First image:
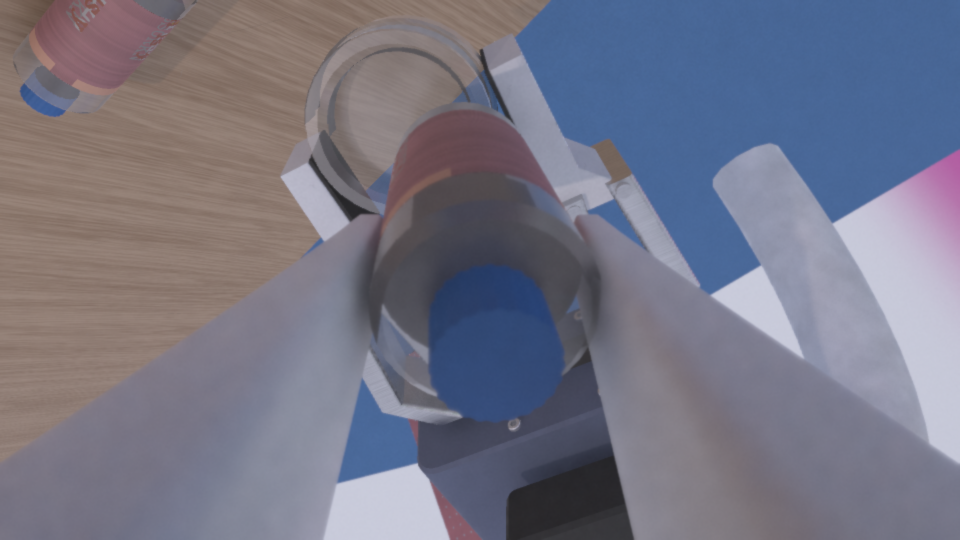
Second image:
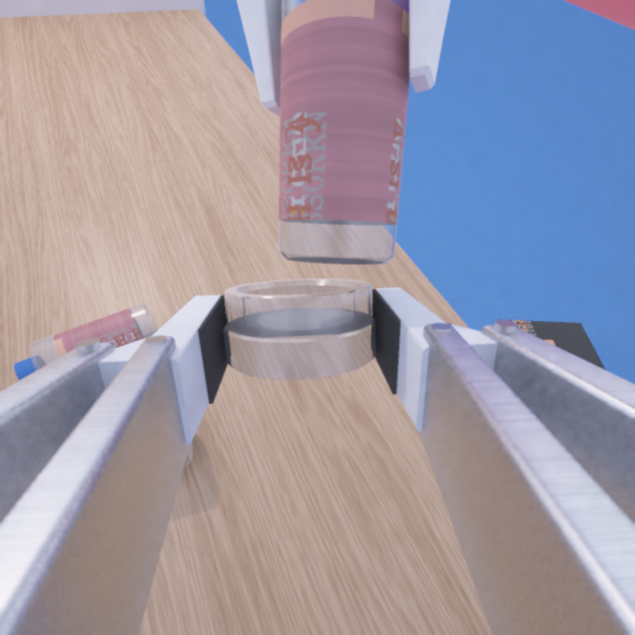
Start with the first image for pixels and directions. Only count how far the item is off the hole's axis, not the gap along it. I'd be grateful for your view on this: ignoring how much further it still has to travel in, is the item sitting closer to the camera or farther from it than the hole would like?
farther

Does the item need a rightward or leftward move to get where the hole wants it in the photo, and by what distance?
Leftward, 17.9 mm

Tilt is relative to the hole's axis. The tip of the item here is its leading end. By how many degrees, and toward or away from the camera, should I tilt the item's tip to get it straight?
2 degrees, toward the camera.

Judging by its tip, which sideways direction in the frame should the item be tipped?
Right

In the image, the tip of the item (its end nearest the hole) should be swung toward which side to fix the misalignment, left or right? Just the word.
right
